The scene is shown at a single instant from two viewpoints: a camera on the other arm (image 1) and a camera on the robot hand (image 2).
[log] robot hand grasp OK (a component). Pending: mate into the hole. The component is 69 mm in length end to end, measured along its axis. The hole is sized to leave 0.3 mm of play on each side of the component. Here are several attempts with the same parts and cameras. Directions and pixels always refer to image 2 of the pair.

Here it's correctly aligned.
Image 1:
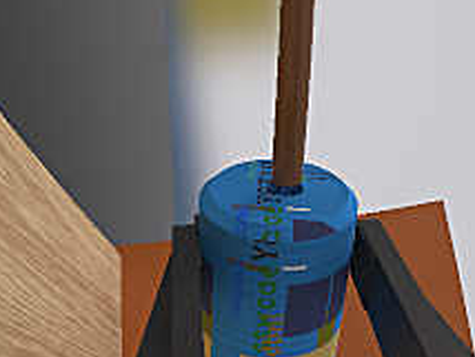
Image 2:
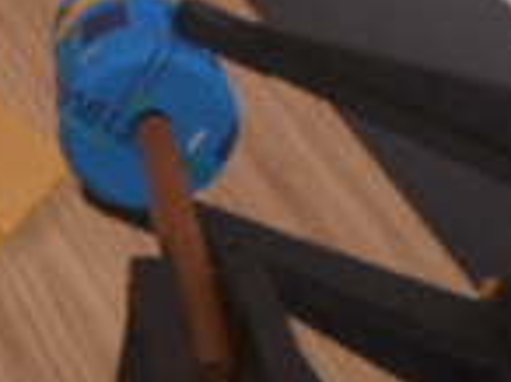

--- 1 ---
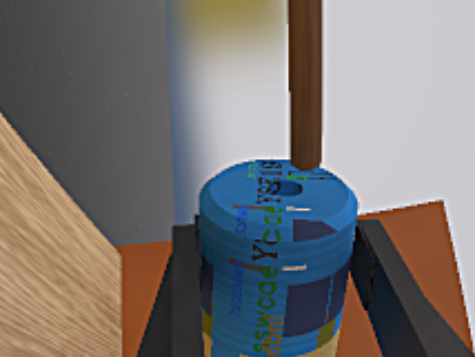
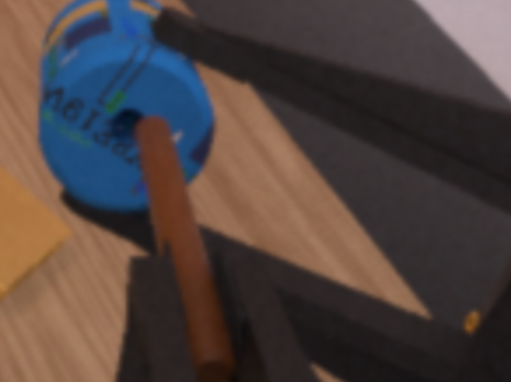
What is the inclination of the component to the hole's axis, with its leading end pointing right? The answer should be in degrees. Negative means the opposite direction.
0
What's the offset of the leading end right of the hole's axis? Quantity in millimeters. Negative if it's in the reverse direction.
3.9
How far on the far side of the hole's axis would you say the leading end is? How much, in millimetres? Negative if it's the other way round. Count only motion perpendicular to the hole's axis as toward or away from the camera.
-0.8

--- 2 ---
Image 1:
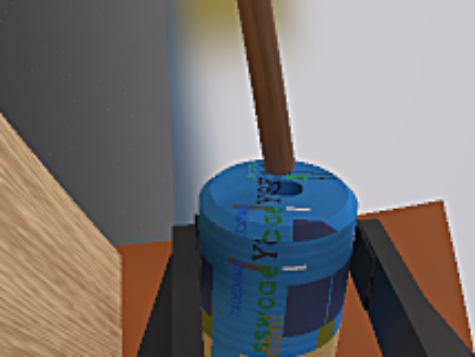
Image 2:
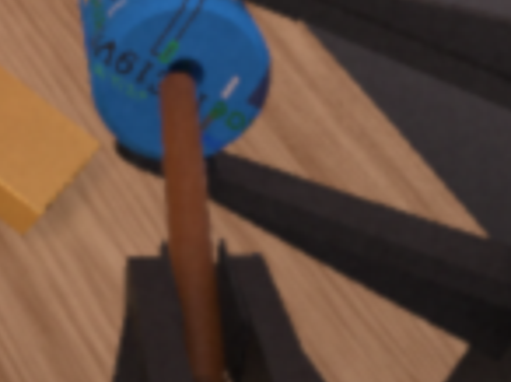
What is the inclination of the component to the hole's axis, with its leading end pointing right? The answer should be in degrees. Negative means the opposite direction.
7
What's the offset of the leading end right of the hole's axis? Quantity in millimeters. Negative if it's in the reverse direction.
-1.8

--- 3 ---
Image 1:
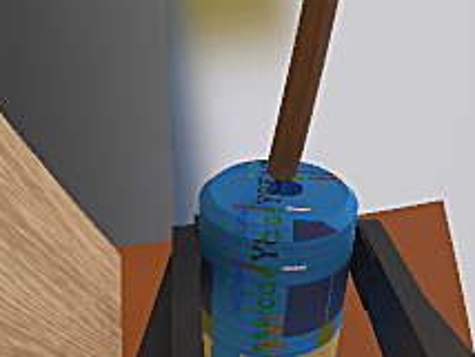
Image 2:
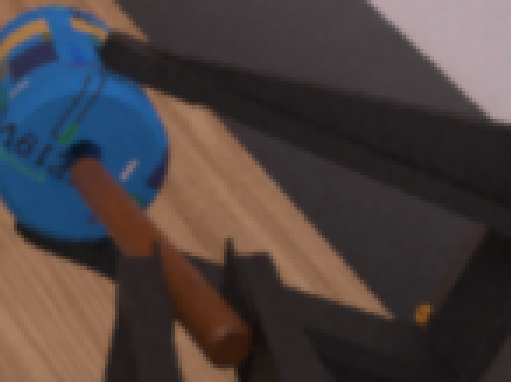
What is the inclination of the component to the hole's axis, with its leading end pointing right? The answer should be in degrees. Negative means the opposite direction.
-8
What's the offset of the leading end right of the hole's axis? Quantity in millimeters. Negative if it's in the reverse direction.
-0.5
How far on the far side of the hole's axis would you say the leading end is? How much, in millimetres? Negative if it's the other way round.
1.5

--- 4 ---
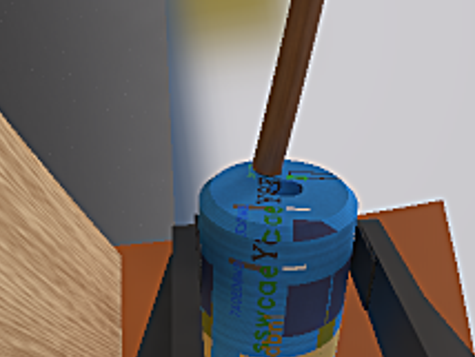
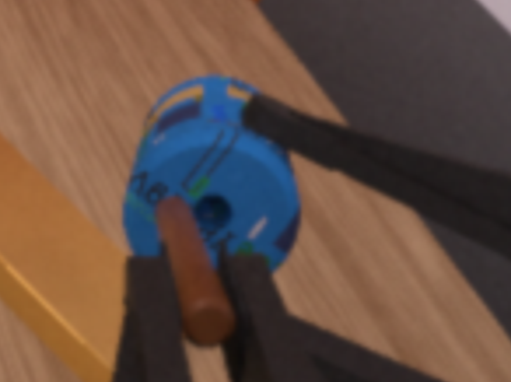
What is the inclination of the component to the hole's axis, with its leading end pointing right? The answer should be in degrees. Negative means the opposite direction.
-5
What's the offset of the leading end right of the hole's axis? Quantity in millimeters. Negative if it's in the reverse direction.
-7.2
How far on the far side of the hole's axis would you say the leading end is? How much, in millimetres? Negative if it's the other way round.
0.5

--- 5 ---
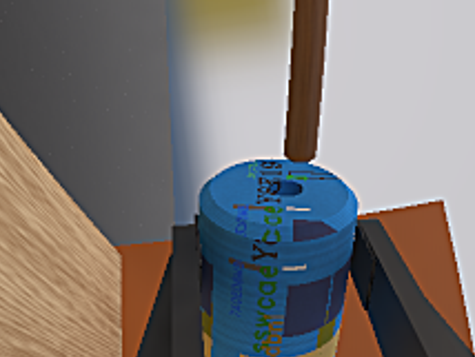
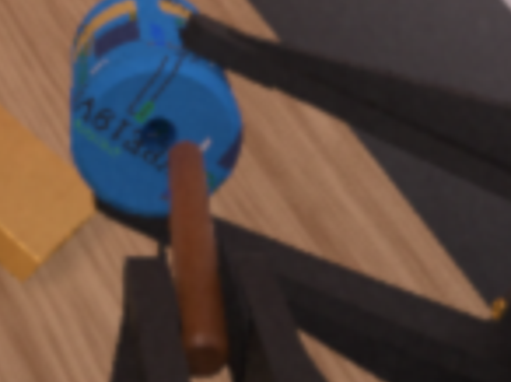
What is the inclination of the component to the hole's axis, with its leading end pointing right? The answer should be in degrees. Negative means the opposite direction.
3
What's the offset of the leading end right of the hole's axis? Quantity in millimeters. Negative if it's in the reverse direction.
4.0
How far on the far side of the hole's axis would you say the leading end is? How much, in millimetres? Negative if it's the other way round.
1.2
